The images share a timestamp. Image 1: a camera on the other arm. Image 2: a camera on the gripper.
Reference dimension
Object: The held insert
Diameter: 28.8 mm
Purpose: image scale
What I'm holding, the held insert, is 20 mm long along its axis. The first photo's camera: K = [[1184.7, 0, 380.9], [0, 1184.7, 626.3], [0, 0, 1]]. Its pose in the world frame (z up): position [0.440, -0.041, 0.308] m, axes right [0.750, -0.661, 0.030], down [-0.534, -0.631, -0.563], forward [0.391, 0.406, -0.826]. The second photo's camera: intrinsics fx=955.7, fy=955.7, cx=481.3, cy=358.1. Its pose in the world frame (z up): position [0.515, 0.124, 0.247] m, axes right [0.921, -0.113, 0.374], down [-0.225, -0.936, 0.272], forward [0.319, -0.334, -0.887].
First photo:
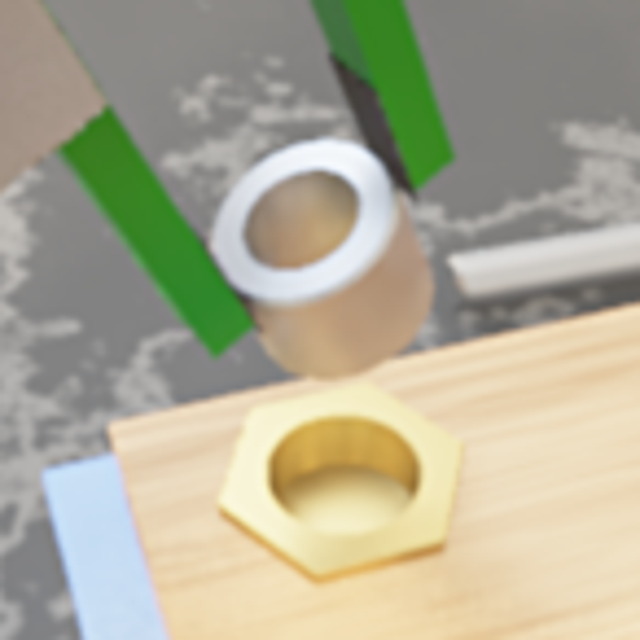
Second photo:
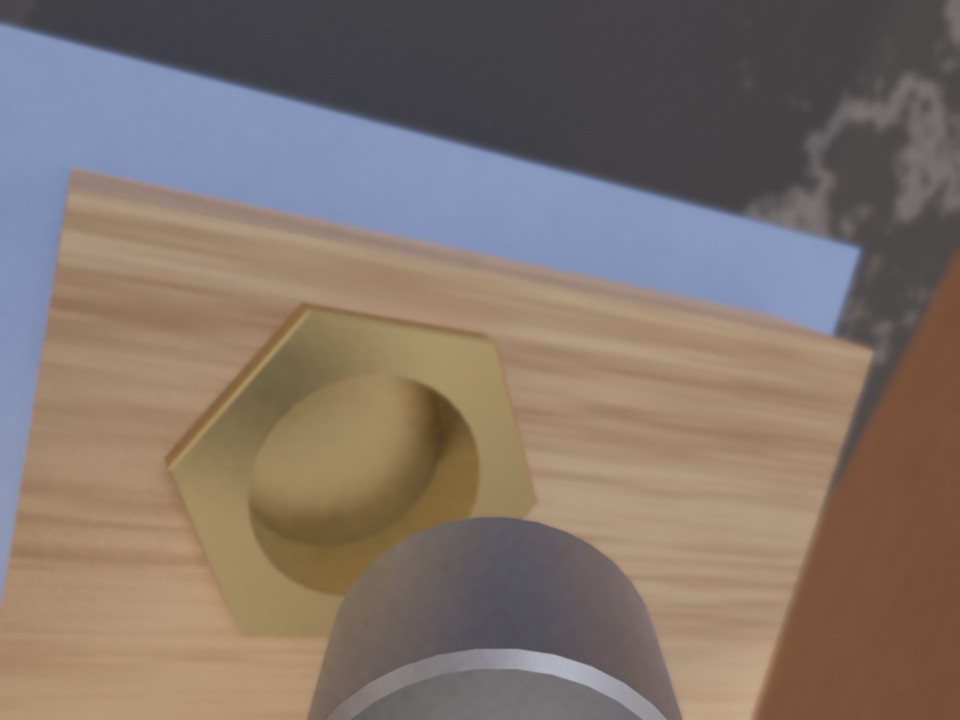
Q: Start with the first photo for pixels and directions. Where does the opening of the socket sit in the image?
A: [343, 471]

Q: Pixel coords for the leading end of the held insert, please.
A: [345, 302]

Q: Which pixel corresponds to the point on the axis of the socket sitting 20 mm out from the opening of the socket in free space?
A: [344, 393]

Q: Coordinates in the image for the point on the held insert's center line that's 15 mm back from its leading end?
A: [312, 241]

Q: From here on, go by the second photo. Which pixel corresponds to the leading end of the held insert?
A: [492, 667]

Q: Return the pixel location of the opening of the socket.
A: [369, 488]

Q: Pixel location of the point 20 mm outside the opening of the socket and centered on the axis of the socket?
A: [420, 563]

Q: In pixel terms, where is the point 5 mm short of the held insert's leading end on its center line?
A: [493, 703]

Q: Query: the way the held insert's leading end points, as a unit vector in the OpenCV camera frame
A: [0.00, -0.28, 0.96]

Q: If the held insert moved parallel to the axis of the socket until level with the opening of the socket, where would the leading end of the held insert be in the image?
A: [369, 488]

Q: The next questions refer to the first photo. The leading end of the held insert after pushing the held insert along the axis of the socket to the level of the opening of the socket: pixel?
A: [344, 471]

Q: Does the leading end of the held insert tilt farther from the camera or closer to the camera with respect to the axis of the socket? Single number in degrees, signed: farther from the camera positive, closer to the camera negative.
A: 12

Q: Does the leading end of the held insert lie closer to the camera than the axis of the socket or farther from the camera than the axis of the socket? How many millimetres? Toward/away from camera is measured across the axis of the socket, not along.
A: 0 mm

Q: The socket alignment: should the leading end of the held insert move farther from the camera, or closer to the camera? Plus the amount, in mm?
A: 0 mm

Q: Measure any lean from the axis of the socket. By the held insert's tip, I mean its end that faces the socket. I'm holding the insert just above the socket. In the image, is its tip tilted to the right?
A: Yes

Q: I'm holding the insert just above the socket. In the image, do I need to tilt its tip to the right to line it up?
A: No
